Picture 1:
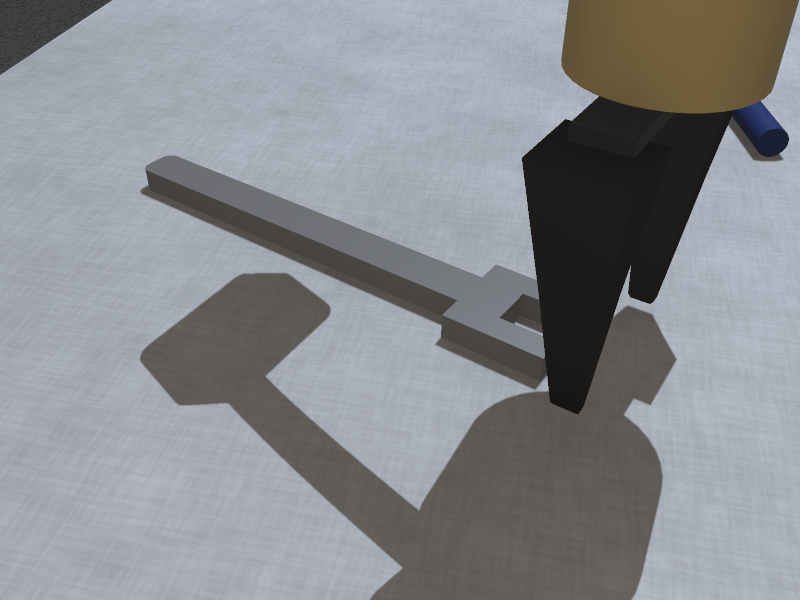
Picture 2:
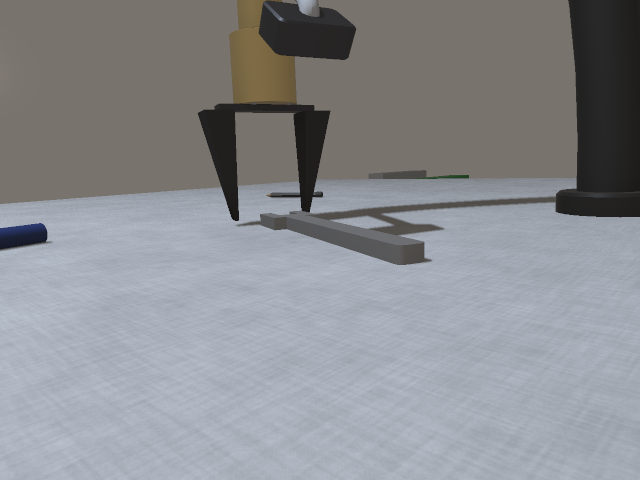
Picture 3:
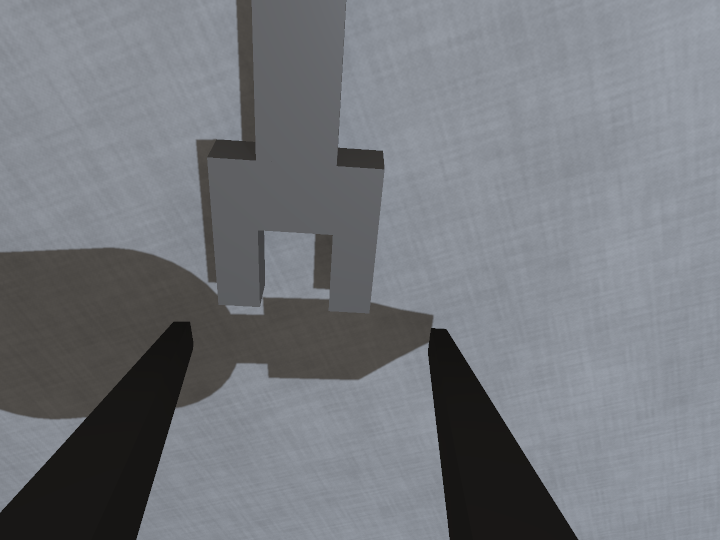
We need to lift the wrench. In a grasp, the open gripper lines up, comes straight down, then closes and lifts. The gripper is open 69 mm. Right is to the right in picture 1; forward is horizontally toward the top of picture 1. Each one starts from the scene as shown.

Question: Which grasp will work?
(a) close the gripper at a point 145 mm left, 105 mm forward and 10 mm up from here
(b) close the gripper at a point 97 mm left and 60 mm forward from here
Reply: (b)
